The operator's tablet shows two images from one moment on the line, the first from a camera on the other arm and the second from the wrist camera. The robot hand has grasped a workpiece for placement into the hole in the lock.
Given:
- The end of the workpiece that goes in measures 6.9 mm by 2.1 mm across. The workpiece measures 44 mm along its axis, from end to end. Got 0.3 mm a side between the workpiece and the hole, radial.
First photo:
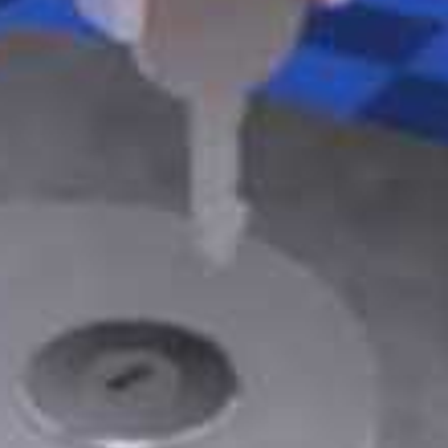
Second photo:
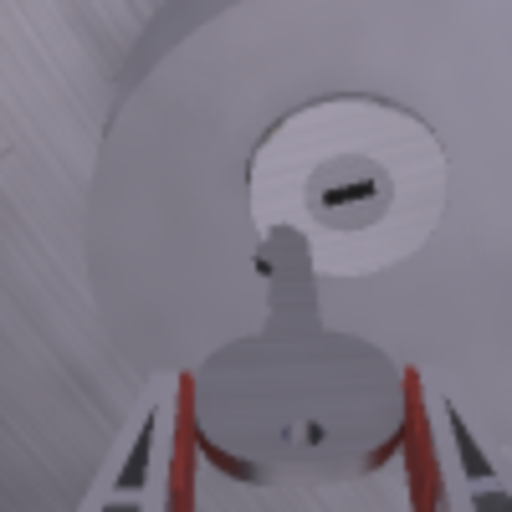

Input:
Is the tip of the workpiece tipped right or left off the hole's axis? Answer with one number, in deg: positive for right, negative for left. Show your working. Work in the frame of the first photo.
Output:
Tip at (221, 260)
30 mm back along its center line: (218, 32)
If it were straight, that would be at (230, 32)
The difference has a component of 11.9 px left
At about 8.8 px/mm, that's 11.9 / 8.8 = 1.4 mm
Its rear end leans asin(1.4 / 30) = 3° that way, so its tip points right
Final answer: 3
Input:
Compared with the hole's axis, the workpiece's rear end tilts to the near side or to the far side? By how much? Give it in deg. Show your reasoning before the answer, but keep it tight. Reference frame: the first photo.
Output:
Tip at (221, 260)
30 mm back along its center line: (218, 32)
If it were straight, that would be at (230, 32)
The difference has a component of 0.9 px to the near side
At about 3.43 px/mm, that's 0.9 / 3.43 = 0.3 mm
Its rear end leans asin(0.3 / 30) = 1° that way, so its tip points to the far side
Final answer: 1° to the near side
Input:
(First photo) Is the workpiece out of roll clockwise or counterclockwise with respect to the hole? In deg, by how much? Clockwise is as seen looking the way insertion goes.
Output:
14° clockwise
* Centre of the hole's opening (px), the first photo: (130, 377)
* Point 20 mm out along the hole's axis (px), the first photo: (129, 247)
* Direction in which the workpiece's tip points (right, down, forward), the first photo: [0.01, 0.79, 0.61]
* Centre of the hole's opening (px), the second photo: (348, 193)
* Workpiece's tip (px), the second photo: (278, 231)
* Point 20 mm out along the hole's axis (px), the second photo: (360, 271)
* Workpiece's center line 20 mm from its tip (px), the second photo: (289, 326)
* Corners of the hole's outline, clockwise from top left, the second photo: (321, 192), (372, 179), (376, 194), (325, 207)
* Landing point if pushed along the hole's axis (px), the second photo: (275, 162)
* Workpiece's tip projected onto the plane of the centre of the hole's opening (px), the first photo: (217, 378)
